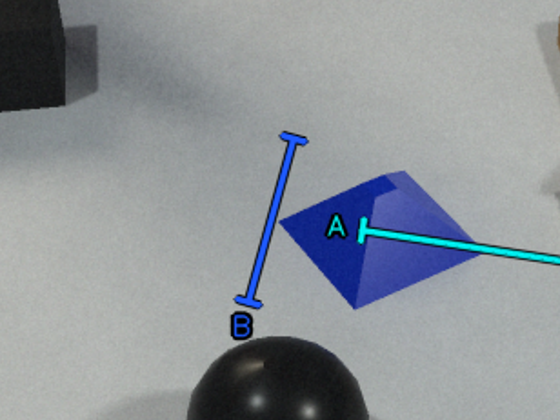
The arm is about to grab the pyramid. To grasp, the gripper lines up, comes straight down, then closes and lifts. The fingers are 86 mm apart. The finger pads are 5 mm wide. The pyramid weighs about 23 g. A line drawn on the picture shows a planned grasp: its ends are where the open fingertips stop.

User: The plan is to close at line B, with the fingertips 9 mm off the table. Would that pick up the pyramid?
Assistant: No.
